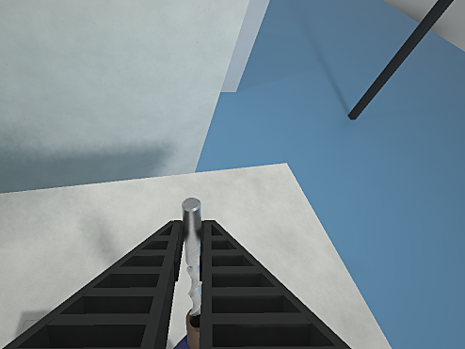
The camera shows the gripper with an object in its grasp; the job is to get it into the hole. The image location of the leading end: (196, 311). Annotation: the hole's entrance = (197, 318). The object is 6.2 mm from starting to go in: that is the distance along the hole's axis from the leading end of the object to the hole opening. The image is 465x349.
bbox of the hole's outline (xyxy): [189, 310, 205, 328]
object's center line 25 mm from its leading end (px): (195, 285)
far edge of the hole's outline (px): (197, 310)
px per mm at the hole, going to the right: 1.8
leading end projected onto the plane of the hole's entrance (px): (196, 317)
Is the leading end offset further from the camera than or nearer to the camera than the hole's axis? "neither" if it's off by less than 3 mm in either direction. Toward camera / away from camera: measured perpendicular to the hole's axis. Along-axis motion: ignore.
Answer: neither
